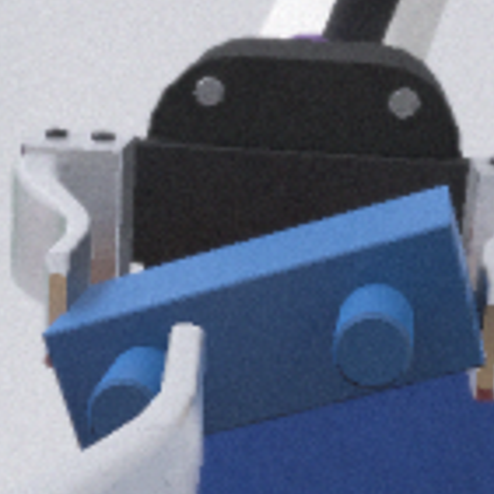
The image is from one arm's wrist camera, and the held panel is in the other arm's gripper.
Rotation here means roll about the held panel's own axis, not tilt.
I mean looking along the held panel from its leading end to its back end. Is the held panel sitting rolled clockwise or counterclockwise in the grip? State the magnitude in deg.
counterclockwise, 20°
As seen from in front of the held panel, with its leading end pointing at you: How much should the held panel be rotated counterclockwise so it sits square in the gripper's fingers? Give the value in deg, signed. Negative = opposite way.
-20
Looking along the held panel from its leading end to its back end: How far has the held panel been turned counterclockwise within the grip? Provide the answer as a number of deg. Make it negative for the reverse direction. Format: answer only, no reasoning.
20
